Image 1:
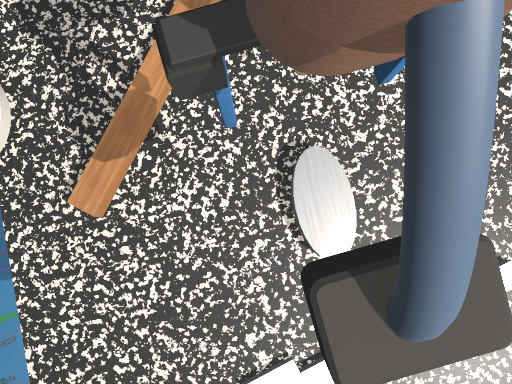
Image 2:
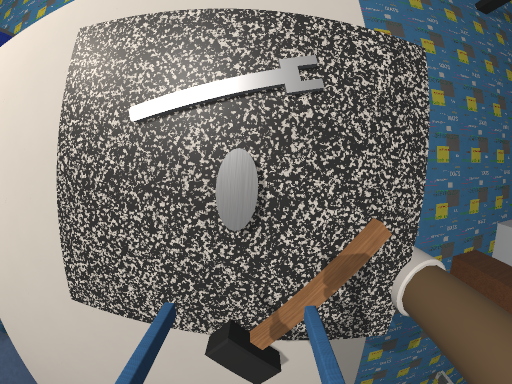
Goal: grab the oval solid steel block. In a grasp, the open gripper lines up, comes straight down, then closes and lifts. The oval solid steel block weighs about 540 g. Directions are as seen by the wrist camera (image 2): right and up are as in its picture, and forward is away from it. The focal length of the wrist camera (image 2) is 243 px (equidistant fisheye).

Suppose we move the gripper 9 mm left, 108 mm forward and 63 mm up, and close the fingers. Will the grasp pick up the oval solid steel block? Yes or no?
No

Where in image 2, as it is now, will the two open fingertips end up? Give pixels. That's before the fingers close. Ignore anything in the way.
[199, 195] and [274, 195]
